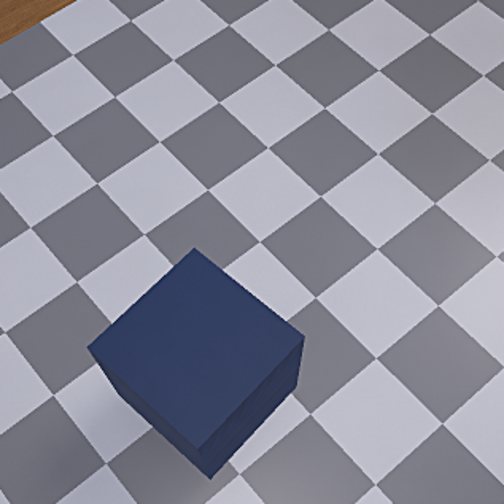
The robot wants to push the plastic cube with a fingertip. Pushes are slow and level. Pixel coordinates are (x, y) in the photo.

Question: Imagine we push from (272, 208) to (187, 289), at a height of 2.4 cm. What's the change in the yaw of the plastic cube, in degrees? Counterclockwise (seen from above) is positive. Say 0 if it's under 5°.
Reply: 17
